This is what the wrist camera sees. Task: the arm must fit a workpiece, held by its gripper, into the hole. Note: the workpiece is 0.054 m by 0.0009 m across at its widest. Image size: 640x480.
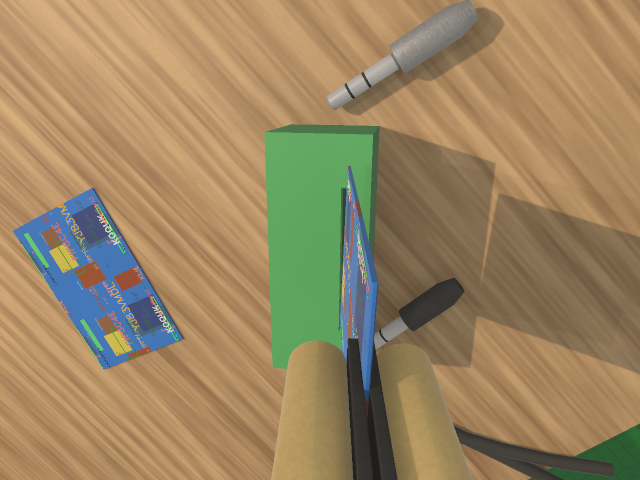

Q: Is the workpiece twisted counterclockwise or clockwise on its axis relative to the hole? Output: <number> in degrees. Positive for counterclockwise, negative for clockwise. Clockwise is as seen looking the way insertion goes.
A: -2
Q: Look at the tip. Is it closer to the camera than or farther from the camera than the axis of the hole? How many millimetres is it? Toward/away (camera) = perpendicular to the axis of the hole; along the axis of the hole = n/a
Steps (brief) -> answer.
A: Tip at [345, 245], hole at [343, 263]
Gap along the axis ≈ 7.0 mm
Pushed straight in, it lands at [347, 238]
Its miss has a component of 24.6 px closer to the camera
Scale that way ≈ 2.62 px/mm
Offset = 24.6 / 2.62 = 9.4 mm
Answer: Closer, 9.4 mm
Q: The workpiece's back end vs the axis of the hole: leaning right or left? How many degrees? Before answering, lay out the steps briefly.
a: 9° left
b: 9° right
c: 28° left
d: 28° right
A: Tip at [345, 245]
50 mm back along its center line: [352, 321]
If it were straight, that would be at [317, 315]
The difference has a component of 34.5 px right
At about 4.32 px/mm, that's 34.5 / 4.32 = 8.0 mm
Its back end leans asin(8.0 / 50) = 9° that way, so its tip points left
Answer: b
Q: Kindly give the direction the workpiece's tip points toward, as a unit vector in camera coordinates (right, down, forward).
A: [0.01, -0.33, 0.94]
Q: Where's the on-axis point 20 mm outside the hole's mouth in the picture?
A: [334, 286]
